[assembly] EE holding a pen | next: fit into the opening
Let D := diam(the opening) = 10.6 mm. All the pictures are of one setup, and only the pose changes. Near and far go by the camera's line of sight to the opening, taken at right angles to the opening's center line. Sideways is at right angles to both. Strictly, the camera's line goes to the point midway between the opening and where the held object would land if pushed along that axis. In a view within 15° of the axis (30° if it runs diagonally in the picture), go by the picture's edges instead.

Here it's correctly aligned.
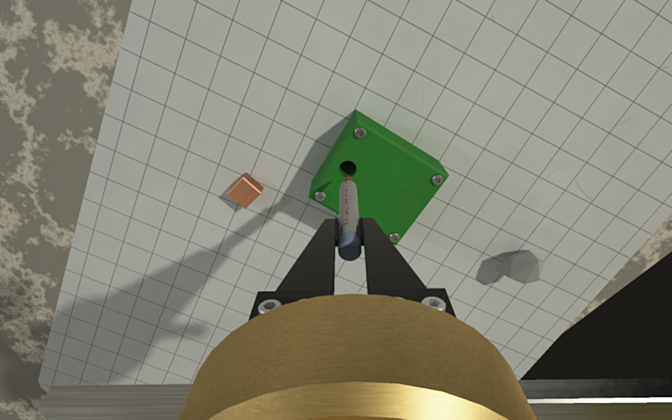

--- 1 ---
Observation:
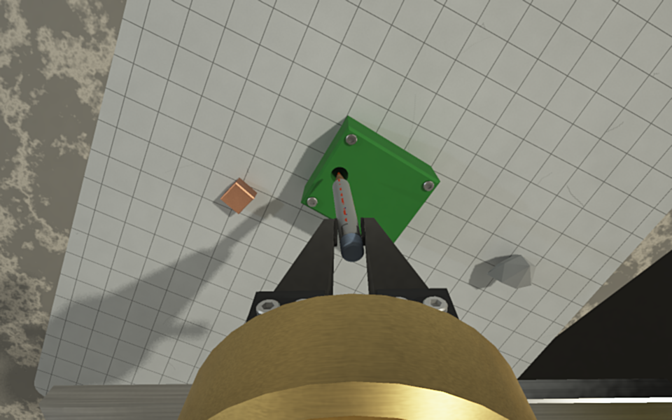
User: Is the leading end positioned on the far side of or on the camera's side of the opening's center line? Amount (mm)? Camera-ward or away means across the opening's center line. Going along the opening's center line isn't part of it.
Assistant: 5 mm to the camera's side

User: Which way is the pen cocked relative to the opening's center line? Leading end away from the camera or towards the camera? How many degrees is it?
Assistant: 1.1° towards

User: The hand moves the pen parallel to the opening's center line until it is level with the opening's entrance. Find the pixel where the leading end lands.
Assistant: (338, 167)

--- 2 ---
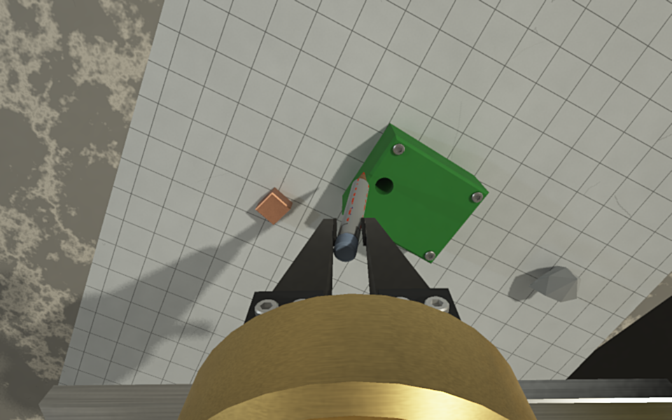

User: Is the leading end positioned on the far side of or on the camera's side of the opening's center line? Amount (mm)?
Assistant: 10 mm to the camera's side

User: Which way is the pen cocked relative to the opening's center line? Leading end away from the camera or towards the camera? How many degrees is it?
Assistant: 0.0°

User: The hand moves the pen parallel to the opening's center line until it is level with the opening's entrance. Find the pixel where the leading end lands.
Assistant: (363, 172)

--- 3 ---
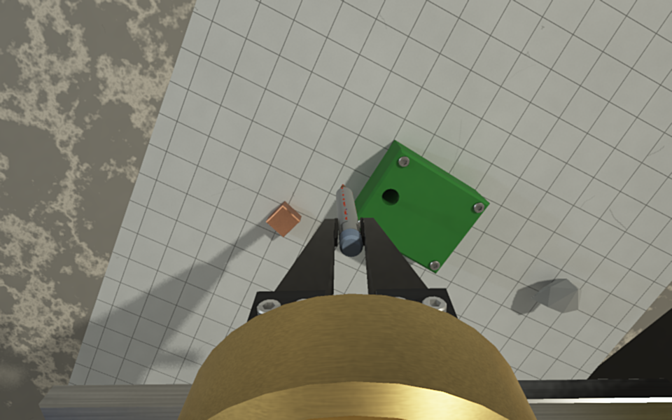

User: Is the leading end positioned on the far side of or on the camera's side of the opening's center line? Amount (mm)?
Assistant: 16 mm to the camera's side

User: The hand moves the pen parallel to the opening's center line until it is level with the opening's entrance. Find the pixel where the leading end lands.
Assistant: (342, 180)

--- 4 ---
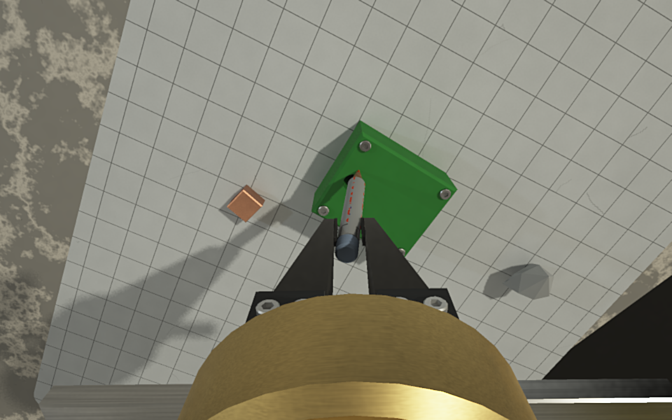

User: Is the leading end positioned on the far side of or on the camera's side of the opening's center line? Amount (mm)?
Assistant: 7 mm to the camera's side

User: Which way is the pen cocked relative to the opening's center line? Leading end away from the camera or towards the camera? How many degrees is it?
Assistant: 2.4° towards

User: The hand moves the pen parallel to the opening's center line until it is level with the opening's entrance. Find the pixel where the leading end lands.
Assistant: (358, 170)

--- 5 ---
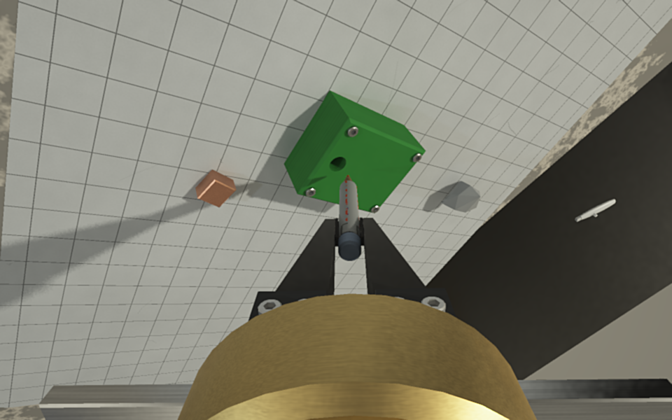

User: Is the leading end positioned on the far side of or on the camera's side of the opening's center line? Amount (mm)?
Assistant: 2 mm to the far side

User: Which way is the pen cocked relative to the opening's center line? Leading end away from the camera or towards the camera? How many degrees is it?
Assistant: 29.6° away

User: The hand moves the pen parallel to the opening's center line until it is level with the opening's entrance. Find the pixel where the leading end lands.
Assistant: (341, 164)
